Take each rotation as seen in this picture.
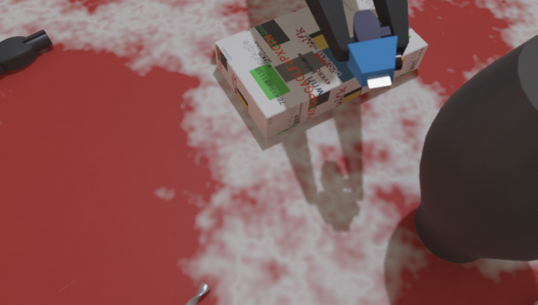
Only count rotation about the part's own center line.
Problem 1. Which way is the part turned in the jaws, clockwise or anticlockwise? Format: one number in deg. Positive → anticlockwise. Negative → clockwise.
11
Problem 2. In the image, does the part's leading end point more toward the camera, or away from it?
Toward
